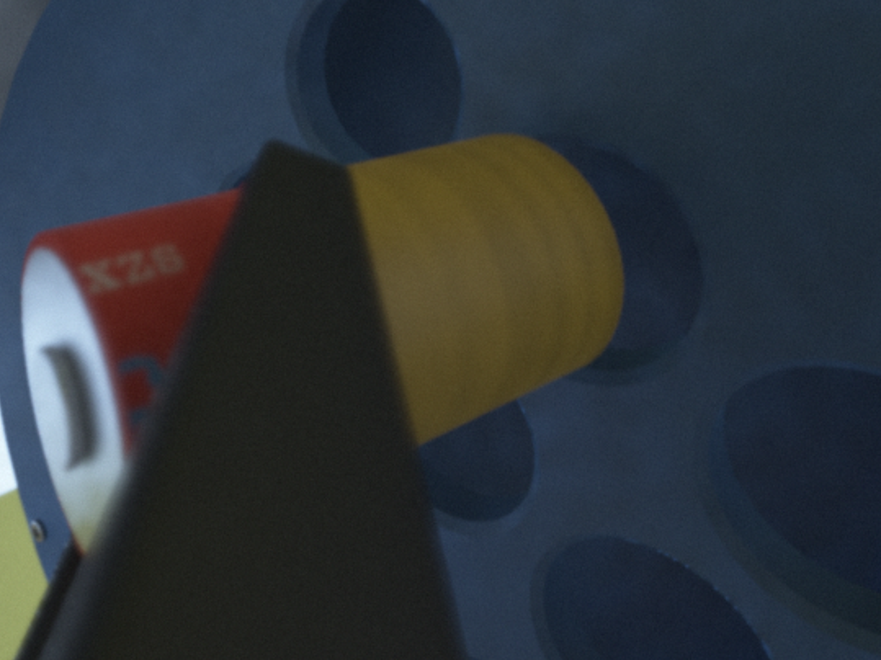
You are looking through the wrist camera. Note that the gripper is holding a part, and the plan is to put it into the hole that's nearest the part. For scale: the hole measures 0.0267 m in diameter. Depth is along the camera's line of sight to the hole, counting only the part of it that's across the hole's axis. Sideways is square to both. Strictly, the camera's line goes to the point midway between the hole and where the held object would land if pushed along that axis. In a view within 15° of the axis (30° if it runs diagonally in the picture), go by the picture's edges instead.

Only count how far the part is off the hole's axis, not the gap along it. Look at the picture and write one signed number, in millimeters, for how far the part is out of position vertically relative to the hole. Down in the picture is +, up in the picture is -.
-4.0 mm
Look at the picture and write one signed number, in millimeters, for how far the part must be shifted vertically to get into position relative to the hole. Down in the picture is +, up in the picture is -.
+4.0 mm
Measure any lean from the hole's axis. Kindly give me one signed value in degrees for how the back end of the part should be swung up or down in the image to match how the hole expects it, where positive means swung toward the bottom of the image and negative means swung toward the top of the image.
+11.2°
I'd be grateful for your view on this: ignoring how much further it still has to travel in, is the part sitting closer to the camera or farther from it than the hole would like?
farther
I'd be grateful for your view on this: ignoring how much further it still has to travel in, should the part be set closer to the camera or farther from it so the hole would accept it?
closer
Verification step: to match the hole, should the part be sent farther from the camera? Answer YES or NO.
NO
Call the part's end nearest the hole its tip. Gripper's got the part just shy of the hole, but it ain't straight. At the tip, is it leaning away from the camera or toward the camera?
Toward
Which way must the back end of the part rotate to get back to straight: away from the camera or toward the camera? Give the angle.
Toward the camera, 10.5°
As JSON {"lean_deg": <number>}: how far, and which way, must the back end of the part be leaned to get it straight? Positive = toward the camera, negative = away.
{"lean_deg": 10.5}
